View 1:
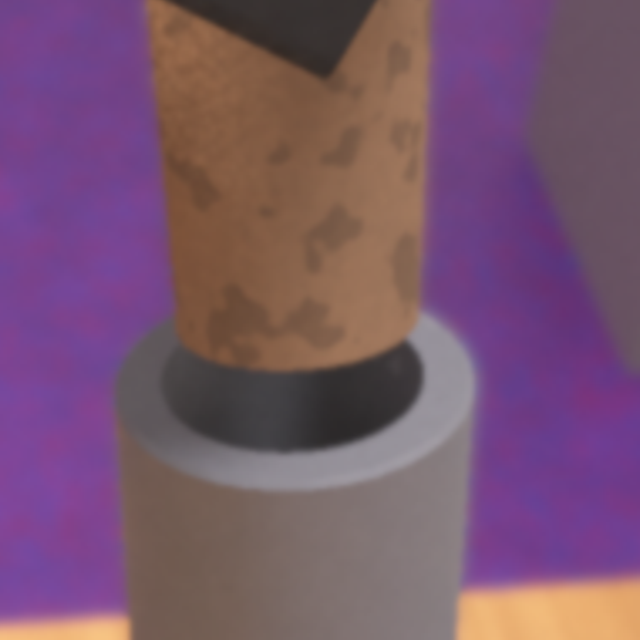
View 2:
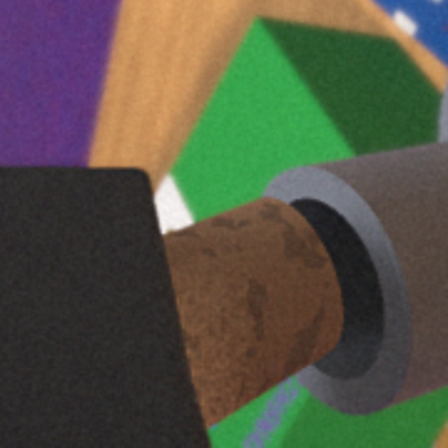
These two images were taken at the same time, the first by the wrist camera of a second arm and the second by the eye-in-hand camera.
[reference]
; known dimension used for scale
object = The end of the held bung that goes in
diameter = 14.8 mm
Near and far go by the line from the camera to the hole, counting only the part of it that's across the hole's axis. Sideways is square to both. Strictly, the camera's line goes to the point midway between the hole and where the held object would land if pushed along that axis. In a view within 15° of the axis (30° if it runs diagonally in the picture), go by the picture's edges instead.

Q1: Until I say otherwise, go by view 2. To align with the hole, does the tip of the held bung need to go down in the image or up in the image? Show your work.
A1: Leading end at (289, 274), hole at (322, 285)
Gap along the axis ≈ 5.2 mm
Pushed straight in, it lands at (325, 265)
Its miss has a component of 19.1 px up in the image
Scale that way ≈ 12.25 px/mm
Offset = 19.1 / 12.25 = 1.6 mm
So: Down
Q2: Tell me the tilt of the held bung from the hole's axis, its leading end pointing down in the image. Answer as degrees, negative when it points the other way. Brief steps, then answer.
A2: Leading end at (289, 274)
10 mm back along its center line: (214, 311)
If it were straight, that would be at (215, 292)
The difference has a component of 17.9 px down in the image
At about 13.19 px/mm, that's 17.9 / 13.19 = 1.4 mm
Its back end leans asin(1.4 / 10) = 8° that way, so its leading end points up in the image
So: -8
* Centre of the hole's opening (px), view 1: (291, 376)
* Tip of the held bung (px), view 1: (296, 318)
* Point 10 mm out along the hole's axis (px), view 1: (291, 225)
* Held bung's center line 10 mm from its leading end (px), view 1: (291, 145)
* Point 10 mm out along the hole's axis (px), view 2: (251, 304)
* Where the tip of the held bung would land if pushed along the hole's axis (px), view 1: (296, 395)
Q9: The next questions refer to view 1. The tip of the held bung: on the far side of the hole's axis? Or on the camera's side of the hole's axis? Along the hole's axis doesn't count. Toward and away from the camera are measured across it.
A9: Camera's side
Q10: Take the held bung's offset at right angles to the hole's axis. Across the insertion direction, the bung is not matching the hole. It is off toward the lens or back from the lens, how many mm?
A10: Toward the lens, 1.9 mm.
